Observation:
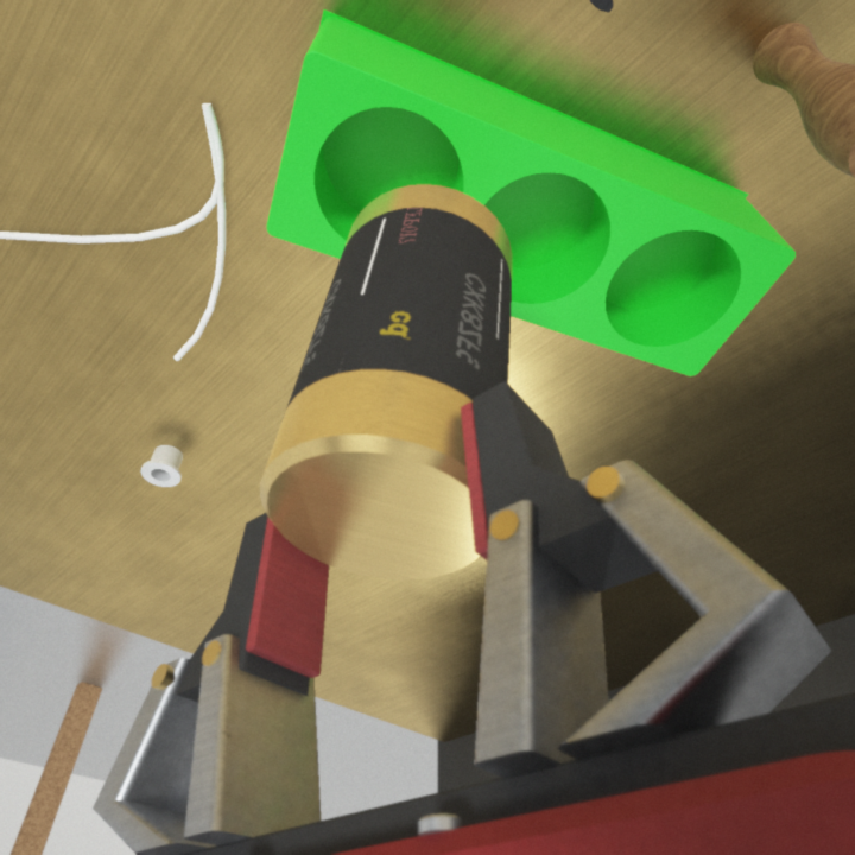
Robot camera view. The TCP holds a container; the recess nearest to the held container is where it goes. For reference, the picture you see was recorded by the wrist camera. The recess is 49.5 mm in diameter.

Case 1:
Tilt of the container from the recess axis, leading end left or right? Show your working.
Leading end at [429, 259]
50 mm back along its center line: [406, 381]
If it were straight, that would be at [432, 365]
The difference has a component of 25.6 px left
At about 4.34 px/mm, that's 25.6 / 4.34 = 5.9 mm
Its back end leans asin(5.9 / 50) = 7° that way, so its leading end points right
=> Right
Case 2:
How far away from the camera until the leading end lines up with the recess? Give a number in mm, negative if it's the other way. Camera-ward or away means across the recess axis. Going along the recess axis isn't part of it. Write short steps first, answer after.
Leading end at [429, 259], recess at [389, 187]
Gap along the axis ≈ 43.3 mm
Pushed straight in, it lands at [427, 197]
Its miss has a component of 9.1 px farther from the camera
Scale that way ≈ 2.96 px/mm
Offset = 9.1 / 2.96 = 3.1 mm
=> -3.1
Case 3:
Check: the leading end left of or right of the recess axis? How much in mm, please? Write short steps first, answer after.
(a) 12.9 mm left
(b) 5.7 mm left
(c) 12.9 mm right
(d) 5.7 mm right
Leading end at [429, 259], recess at [389, 187]
Gap along the axis ≈ 43.3 mm
Pushed straight in, it lands at [427, 197]
Its miss has a component of 38.7 px right
Scale that way ≈ 3.0 px/mm
Offset = 38.7 / 3.0 = 12.9 mm
=> c
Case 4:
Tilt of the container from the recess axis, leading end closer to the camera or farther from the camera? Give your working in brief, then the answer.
If it were straight, the container would be seen about 28° from end-on
It's seen about 34° from end-on
Its back end leans 34 - 28 = 6° farther from the camera, so its leading end points closer to the camera
=> Closer
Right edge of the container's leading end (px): [504, 267]
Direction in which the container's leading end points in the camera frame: [0.11, -0.74, 0.66]
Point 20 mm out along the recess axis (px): [387, 212]
